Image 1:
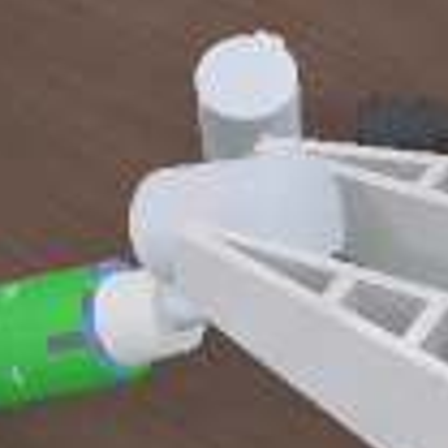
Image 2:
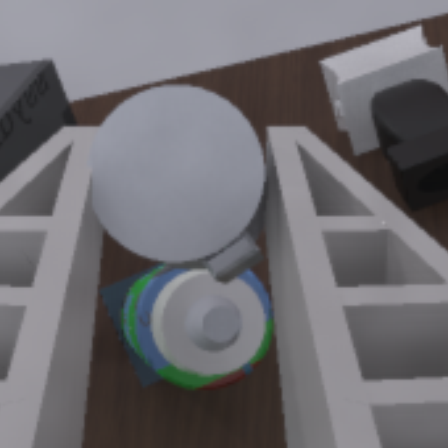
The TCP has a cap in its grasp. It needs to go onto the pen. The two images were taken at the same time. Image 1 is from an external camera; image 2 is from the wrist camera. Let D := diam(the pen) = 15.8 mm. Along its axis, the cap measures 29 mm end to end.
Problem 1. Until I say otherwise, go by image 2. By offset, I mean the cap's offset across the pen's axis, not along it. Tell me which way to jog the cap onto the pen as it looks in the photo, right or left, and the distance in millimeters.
Right, 3 millimeters

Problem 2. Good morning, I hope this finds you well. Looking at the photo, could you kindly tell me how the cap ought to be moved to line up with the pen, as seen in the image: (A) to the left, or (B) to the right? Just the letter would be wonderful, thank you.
B

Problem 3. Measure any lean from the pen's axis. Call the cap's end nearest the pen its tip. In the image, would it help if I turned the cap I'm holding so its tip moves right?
No

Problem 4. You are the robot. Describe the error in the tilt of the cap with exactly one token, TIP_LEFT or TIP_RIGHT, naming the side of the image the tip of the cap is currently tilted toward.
TIP_RIGHT

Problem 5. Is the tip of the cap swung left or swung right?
It's swung right.

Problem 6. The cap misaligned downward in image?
No
